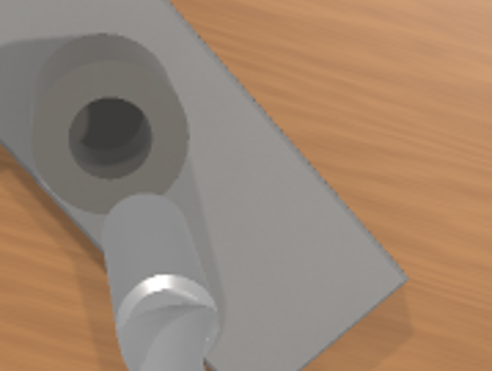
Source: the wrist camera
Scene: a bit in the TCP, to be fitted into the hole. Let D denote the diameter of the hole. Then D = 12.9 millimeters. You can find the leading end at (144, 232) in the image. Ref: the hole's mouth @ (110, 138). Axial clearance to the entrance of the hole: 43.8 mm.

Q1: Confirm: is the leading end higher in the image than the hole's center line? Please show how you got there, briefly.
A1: Leading end at (144, 232), hole at (110, 138)
Gap along the axis ≈ 43.8 mm
Pushed straight in, it lands at (124, 153)
Its miss has a component of 15.4 px down in the image
Scale that way ≈ 6.35 px/mm
Offset = 15.4 / 6.35 = 2.4 mm
=> no
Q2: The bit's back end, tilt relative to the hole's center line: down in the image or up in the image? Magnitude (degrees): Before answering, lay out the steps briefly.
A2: Leading end at (144, 232)
30 mm back along its center line: (163, 309)
If it were straight, that would be at (163, 309)
The difference has a component of 0.1 px down in the image
At about 8.77 px/mm, that's 0.1 / 8.77 = 0.0 mm
Its back end leans asin(0.0 / 30) = 0° that way
=> 0 degrees
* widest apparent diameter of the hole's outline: 84 px
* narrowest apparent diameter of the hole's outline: 81 px
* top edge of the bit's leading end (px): (144, 199)
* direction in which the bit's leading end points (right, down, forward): [-0.11, -0.24, 0.97]
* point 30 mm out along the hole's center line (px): (121, 187)
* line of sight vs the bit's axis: 17 degrees
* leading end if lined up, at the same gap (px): (127, 214)
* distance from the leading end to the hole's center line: 3.2 mm
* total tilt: 0 degrees
